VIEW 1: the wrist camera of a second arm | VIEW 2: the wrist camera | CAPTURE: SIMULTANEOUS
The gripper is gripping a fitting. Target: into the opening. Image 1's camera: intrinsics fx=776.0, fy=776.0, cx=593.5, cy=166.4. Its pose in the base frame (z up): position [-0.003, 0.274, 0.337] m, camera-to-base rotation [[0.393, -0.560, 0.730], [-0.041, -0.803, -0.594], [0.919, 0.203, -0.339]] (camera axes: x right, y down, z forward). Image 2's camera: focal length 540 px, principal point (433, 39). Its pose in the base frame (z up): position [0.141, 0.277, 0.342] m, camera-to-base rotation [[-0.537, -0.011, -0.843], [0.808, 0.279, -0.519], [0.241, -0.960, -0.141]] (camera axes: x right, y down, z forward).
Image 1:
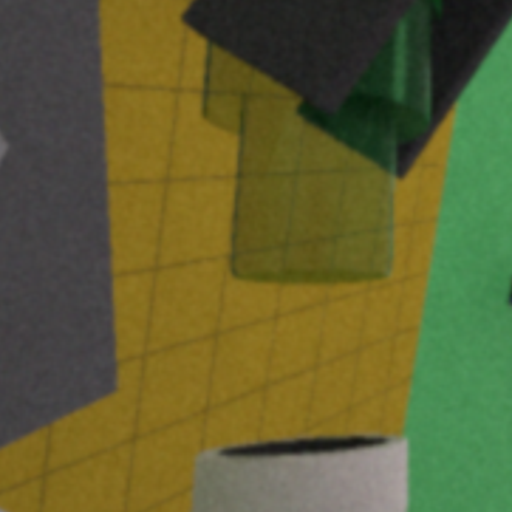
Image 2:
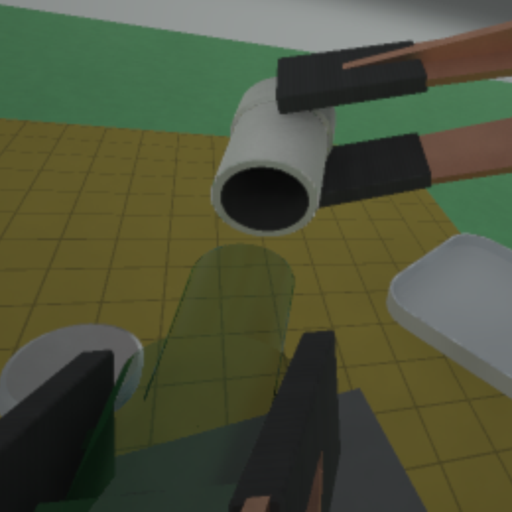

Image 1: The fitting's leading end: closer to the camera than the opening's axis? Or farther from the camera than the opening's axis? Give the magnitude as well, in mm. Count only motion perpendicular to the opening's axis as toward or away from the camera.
0.0 mm

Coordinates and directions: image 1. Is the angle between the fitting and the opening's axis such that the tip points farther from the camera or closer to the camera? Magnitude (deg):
0°
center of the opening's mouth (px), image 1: (306, 445)
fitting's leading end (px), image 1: (313, 277)
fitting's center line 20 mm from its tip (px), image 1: (319, 151)
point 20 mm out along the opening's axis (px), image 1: (312, 306)
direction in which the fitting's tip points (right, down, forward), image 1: [0.04, 0.97, -0.23]
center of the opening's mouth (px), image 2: (265, 200)
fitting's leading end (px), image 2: (244, 277)
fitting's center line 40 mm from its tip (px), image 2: (188, 482)
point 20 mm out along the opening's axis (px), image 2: (248, 261)
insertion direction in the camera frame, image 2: [-0.07, -0.47, 0.88]
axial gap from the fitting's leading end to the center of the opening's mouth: 24.4 mm
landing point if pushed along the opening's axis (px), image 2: (265, 200)
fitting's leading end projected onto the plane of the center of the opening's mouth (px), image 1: (306, 445)
